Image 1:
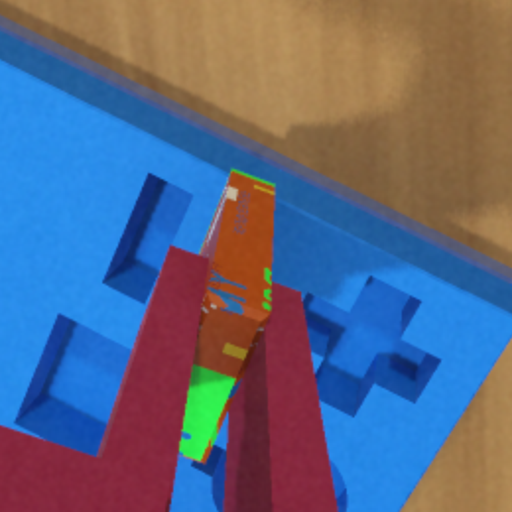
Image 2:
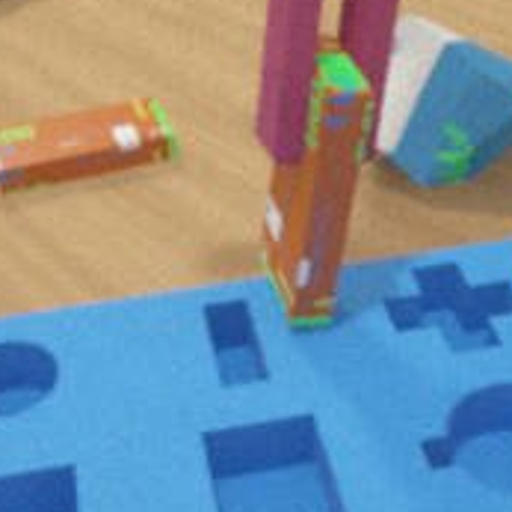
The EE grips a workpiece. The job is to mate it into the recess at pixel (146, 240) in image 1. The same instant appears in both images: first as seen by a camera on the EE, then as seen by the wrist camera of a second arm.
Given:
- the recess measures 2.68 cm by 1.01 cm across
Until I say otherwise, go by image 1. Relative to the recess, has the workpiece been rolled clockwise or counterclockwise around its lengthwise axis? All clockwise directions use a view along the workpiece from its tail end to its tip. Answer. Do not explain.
counterclockwise

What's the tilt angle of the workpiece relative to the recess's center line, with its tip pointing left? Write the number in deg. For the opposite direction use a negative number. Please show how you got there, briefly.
Tip at (230, 232)
50 mm back along its center line: (208, 365)
If it were straight, that would be at (155, 342)
The difference has a component of 52.1 px right
At about 6.94 px/mm, that's 52.1 / 6.94 = 7.5 mm
Its tail end leans asin(7.5 / 50) = 9° that way, so its tip points left
Answer: 9

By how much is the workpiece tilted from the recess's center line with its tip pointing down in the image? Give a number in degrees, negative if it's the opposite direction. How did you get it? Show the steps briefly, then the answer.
Tip at (230, 232)
50 mm back along its center line: (208, 365)
If it were straight, that would be at (155, 342)
The difference has a component of 20.2 px down in the image
At about 6.48 px/mm, that's 20.2 / 6.48 = 3.1 mm
Its tail end leans asin(3.1 / 50) = 4° that way, so its tip points up in the image
Answer: -4

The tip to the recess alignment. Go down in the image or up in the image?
down
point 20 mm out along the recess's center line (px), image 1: (112, 275)
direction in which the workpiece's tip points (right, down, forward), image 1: [0.04, -0.36, 0.93]
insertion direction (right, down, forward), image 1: [0.19, -0.29, 0.94]
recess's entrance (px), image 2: (235, 340)
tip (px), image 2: (292, 290)
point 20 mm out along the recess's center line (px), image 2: (229, 265)
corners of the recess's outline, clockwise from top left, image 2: (201, 305), (246, 298), (271, 379), (222, 387)
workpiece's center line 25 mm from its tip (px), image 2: (309, 194)
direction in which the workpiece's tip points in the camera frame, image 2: [-0.13, 0.81, 0.57]
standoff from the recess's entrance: 2.2 mm
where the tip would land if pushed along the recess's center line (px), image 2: (292, 298)
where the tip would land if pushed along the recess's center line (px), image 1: (233, 228)

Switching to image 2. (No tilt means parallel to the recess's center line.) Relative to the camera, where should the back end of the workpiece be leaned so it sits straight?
Toward the camera

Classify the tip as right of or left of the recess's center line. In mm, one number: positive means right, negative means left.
12.9
